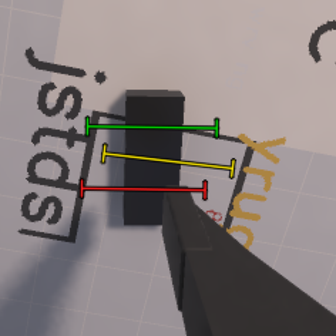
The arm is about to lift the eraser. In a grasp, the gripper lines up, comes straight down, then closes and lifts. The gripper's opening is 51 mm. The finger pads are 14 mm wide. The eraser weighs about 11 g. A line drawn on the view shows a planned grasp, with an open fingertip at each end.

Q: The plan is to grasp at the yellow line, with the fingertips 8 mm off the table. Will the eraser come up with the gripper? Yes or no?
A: Yes
